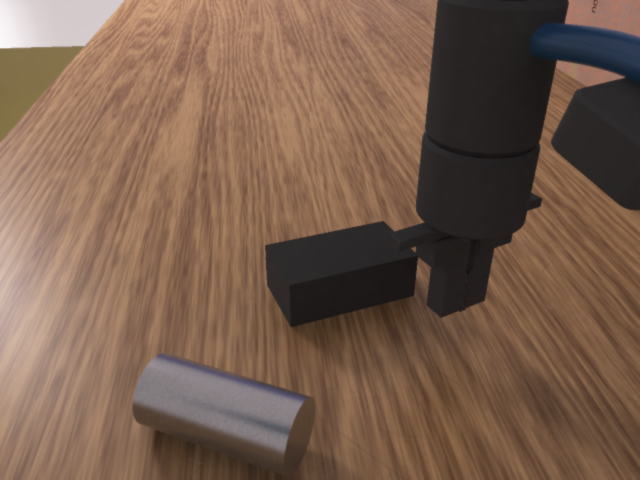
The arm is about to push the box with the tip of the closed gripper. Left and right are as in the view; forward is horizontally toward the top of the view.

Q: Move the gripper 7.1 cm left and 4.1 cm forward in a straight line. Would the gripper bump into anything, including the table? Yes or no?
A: Yes
